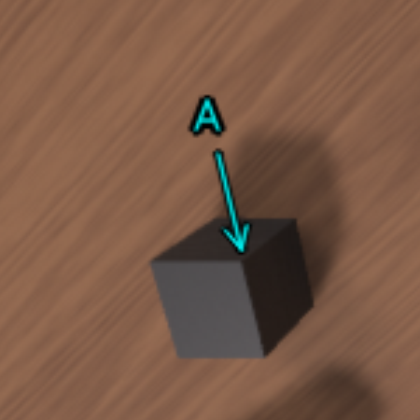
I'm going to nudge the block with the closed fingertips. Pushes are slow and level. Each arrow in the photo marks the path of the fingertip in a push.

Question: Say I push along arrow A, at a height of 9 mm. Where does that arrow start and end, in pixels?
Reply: From [217, 153] to [241, 249]

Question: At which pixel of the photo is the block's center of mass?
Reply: [239, 285]

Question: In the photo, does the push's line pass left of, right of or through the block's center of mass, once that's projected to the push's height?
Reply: Through it

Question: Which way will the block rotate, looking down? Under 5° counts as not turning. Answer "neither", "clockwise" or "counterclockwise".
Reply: neither
